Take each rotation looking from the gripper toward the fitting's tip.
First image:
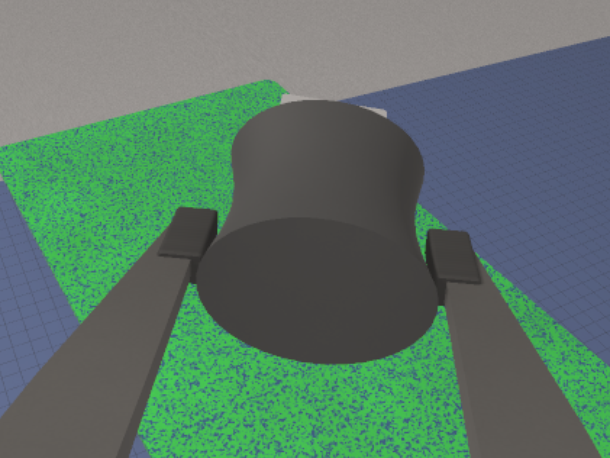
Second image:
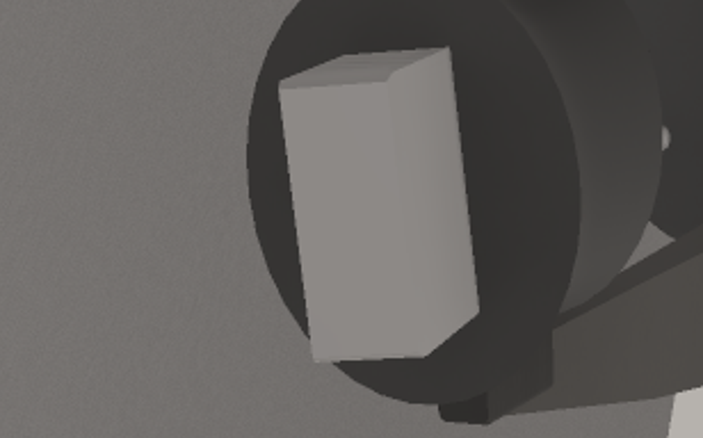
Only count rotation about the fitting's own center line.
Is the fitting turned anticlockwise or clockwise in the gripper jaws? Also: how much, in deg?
5° clockwise
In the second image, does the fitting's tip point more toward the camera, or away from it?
toward
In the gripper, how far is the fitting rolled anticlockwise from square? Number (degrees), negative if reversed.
-5
